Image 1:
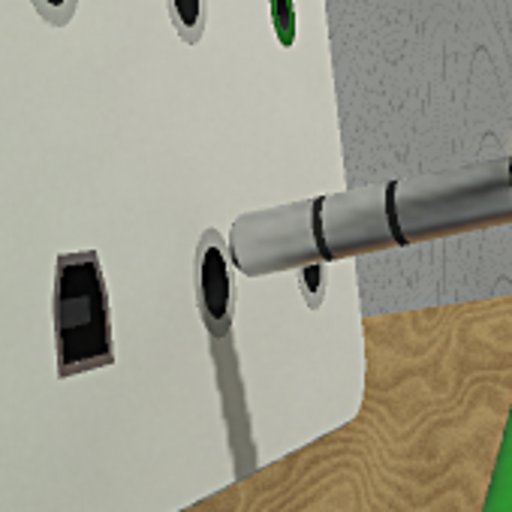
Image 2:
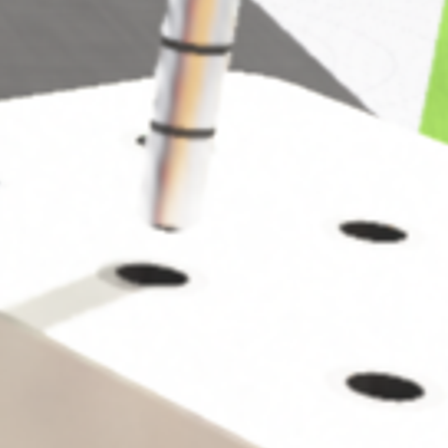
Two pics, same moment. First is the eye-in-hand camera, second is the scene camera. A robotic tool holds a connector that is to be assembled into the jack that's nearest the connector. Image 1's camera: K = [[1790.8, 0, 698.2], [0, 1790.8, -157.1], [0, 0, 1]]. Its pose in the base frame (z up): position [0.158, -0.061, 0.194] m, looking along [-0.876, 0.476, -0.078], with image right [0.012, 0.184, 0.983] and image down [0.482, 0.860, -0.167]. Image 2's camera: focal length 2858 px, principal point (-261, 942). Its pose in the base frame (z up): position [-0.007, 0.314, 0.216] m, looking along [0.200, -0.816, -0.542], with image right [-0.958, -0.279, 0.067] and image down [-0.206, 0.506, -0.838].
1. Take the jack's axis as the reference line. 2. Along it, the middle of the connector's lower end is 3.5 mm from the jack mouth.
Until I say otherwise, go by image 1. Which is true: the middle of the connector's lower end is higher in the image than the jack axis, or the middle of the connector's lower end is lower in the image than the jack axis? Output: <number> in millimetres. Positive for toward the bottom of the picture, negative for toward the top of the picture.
-3.0

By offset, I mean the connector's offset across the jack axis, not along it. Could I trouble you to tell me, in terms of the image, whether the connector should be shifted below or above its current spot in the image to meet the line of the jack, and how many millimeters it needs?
Below, 3.0 mm
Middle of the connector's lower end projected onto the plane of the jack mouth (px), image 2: (160, 263)
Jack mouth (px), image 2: (152, 275)
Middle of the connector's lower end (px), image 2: (166, 227)
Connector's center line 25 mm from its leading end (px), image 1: (479, 195)
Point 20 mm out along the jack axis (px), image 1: (409, 252)

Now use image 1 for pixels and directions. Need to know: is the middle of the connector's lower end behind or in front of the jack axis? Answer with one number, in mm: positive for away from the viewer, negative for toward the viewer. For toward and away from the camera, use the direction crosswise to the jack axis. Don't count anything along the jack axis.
-2.3
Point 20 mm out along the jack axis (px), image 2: (184, 61)

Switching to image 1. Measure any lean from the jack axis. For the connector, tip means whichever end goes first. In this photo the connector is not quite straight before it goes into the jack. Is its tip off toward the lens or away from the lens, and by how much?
Away from the lens, 2°

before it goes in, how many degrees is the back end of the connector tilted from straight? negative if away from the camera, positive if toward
+2°
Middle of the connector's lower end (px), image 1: (238, 247)
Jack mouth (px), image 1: (215, 282)
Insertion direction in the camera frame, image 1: [-0.98, 0.17, 0.08]
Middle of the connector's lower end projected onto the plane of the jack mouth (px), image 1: (203, 252)
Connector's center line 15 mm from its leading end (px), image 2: (192, 64)

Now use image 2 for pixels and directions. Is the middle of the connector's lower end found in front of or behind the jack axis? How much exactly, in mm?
Behind, 3.8 mm

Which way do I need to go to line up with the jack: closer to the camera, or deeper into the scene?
Closer to the camera.

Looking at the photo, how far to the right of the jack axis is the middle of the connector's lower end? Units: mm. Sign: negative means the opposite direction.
0.6
